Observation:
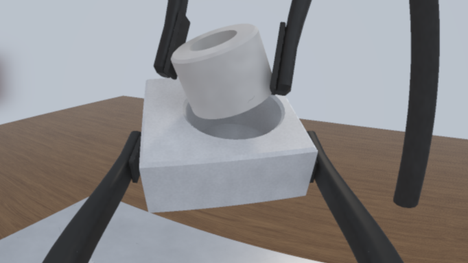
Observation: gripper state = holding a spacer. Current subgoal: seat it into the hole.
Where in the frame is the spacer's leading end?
(233,94)
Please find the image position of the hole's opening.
(233,107)
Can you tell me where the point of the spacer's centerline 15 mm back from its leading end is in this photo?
(219,57)
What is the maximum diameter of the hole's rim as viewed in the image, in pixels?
97
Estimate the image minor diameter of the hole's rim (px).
53
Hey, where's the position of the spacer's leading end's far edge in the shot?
(235,77)
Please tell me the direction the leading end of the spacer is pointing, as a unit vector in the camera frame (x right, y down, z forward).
[0.32, 0.85, 0.42]
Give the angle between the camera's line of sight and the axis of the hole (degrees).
57
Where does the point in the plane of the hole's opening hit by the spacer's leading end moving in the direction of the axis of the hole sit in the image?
(232,110)
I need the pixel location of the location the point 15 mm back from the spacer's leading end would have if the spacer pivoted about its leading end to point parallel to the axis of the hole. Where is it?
(234,57)
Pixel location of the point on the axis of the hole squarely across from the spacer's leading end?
(234,91)
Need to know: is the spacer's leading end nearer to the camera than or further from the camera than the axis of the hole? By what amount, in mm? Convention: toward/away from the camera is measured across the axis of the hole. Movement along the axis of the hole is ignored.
2.5 mm nearer
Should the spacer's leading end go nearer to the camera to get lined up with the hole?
No
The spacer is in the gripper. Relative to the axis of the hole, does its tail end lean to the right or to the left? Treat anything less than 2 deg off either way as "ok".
Left
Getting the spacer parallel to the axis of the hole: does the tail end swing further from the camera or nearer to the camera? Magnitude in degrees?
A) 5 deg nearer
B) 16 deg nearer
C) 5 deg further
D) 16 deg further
A
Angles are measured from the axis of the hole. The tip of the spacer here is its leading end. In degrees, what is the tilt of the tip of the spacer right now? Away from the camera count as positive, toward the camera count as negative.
-5°
